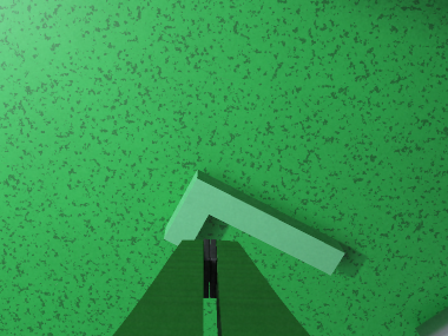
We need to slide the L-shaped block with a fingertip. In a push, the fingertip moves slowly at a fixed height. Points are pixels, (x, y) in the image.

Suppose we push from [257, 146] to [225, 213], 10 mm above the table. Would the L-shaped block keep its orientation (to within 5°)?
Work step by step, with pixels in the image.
In the image, it goes mostly down.
The center of mass is at [247, 221].
The push's line passes left of the center of mass.
Pushing down, left of the center of mass, turns it counterclockwise.
Answer: No
